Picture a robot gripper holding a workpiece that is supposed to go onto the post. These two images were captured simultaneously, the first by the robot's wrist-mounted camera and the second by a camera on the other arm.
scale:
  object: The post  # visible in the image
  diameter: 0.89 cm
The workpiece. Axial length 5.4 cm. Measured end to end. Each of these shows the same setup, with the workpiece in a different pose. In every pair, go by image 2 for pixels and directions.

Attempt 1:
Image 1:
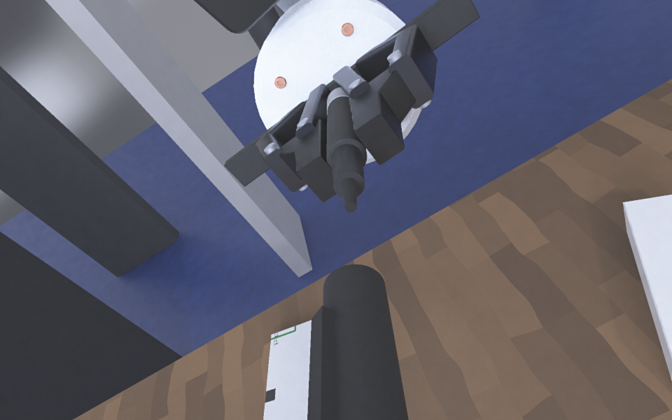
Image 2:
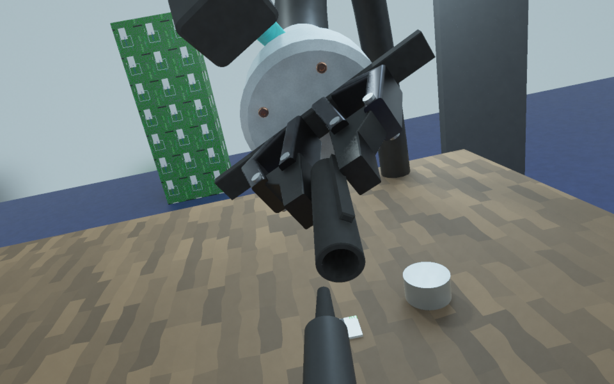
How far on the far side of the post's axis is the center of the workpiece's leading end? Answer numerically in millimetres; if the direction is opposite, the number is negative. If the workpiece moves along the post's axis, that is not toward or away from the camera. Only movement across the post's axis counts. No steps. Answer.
7.4
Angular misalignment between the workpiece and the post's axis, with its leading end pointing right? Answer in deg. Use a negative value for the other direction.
1
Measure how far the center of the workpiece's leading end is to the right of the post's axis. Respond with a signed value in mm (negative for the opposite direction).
4.5
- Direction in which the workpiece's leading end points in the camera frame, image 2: [0.01, 0.46, -0.89]
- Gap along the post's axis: 17.6 mm

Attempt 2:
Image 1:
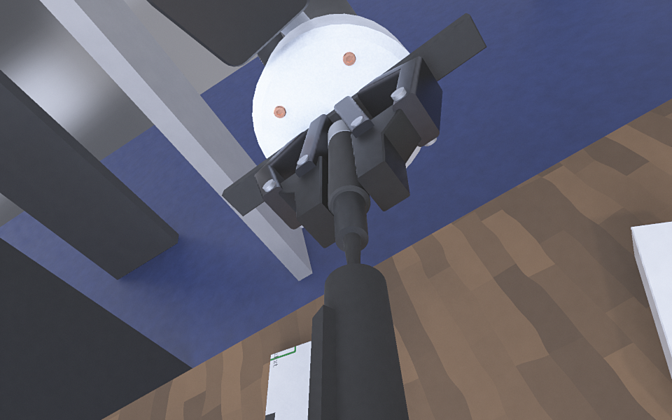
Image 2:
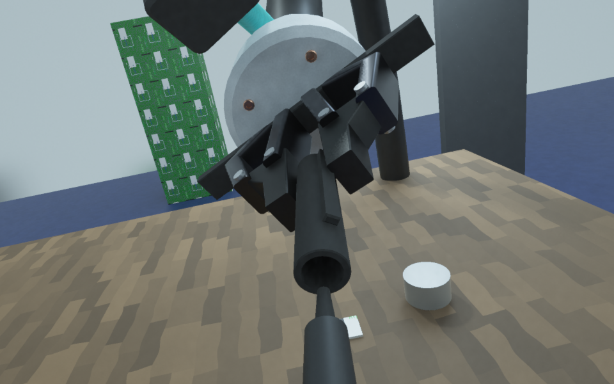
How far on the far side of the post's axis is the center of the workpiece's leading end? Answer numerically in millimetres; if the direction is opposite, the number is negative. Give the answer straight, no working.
0.0
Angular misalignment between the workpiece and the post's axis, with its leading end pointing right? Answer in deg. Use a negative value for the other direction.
0
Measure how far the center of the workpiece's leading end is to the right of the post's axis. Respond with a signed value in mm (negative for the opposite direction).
0.0
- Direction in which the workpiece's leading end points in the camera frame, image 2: [0.00, 0.46, -0.89]
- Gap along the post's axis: 5.7 mm

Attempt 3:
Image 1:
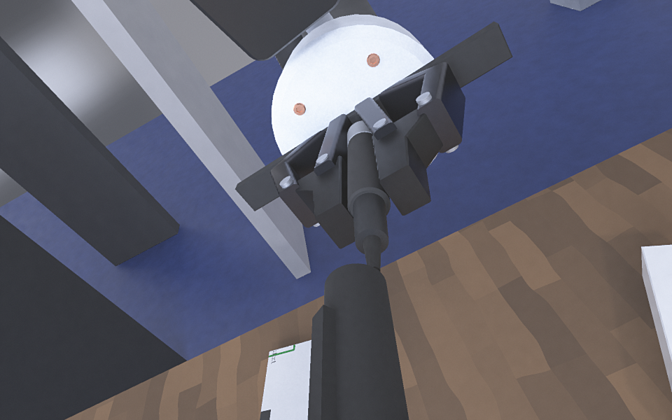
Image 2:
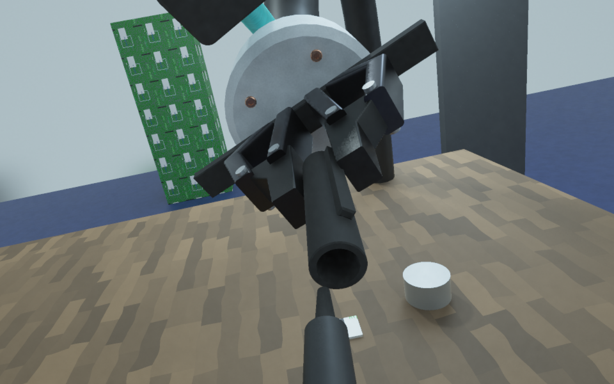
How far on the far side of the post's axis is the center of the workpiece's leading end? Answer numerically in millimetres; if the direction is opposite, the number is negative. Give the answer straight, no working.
-2.1
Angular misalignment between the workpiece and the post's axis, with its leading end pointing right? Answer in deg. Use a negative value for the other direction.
2
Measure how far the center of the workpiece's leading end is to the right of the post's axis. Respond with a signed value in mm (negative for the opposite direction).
3.6
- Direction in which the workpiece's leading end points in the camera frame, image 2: [0.03, 0.44, -0.90]
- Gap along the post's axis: 4.9 mm
